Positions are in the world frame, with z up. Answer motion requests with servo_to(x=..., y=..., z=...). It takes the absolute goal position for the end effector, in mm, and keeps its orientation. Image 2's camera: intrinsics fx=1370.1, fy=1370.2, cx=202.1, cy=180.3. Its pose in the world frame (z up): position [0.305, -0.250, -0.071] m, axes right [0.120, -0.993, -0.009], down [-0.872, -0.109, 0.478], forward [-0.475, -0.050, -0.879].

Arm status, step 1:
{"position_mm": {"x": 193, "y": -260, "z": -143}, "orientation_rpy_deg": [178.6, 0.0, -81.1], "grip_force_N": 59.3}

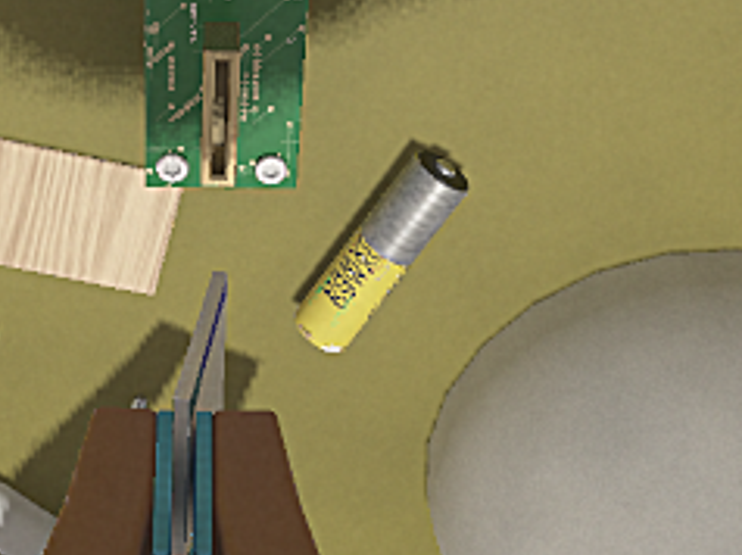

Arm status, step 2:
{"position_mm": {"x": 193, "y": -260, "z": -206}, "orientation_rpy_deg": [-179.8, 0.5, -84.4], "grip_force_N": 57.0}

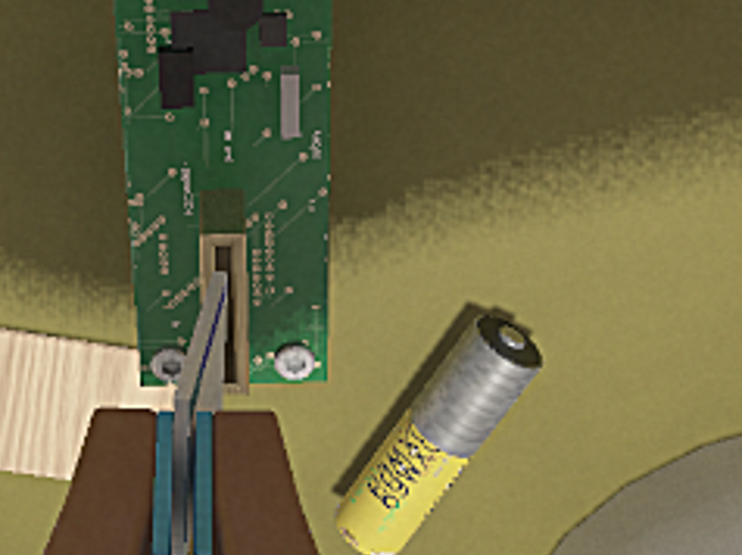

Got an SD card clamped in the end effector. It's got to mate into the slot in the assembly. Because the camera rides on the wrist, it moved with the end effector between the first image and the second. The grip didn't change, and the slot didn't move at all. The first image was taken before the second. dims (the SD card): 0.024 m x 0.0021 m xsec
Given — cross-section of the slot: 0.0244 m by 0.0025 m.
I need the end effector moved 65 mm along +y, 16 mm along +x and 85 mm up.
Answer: servo_to(x=209, y=-195, z=-121)
